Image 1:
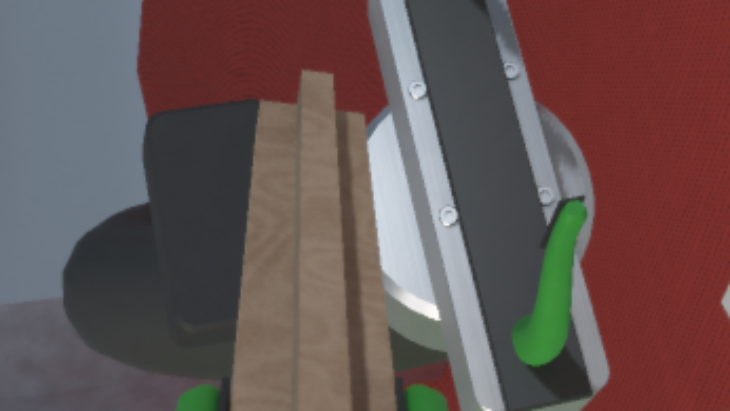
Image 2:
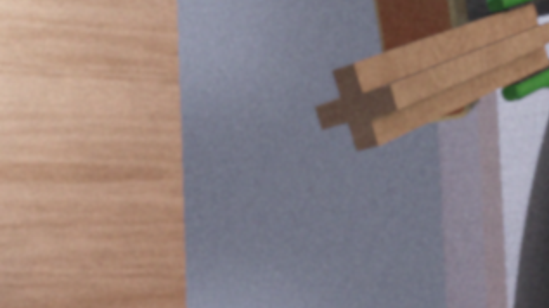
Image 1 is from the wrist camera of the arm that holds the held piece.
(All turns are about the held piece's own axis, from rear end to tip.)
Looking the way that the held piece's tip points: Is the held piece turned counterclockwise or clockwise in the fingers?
clockwise

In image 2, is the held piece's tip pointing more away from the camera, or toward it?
toward
